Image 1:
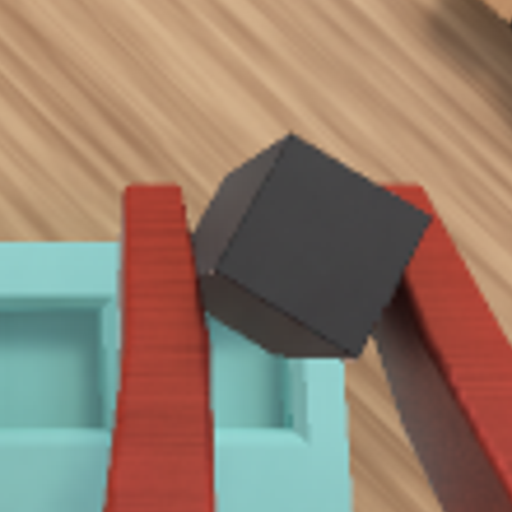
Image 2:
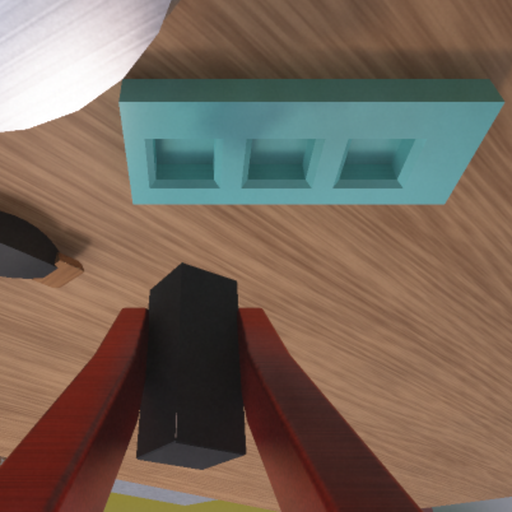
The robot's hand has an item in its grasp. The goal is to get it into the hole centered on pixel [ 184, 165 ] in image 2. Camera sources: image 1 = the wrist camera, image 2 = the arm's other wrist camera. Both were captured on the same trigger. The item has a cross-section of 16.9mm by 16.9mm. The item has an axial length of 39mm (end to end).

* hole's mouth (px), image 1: [232, 369]
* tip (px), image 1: [249, 265]
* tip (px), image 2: [192, 284]
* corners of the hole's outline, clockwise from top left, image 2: [152, 143], [216, 143], [214, 184], [155, 184]
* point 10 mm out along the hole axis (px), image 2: [184, 192]
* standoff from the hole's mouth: 30.3 mm
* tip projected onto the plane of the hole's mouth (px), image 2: [192, 194]
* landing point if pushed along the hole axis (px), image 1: [213, 276]

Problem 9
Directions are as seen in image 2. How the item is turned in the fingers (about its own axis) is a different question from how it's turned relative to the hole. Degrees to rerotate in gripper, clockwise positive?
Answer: -31.6°

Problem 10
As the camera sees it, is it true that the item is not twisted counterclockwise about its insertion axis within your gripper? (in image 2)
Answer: Yes

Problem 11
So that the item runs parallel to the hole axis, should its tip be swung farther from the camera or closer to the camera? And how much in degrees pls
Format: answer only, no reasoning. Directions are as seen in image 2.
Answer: 0.0°

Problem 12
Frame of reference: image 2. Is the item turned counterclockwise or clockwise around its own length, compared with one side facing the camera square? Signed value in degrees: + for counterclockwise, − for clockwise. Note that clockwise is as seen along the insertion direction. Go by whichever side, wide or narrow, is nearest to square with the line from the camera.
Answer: -31.2

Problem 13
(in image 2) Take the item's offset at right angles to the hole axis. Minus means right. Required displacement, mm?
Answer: 2.5 mm

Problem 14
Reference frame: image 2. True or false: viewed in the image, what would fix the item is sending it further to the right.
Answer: False

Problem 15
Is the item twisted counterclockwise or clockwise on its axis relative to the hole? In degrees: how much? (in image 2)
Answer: 31.6° clockwise

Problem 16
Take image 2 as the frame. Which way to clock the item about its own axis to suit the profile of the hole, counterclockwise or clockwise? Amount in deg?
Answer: 31.6° counterclockwise

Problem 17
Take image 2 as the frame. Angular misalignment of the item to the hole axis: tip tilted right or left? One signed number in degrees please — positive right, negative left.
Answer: 0.9

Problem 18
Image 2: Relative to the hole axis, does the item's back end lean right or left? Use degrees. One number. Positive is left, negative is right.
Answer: 0.9

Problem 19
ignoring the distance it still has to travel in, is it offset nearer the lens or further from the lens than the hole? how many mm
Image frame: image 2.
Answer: further from the lens, 13.6 mm
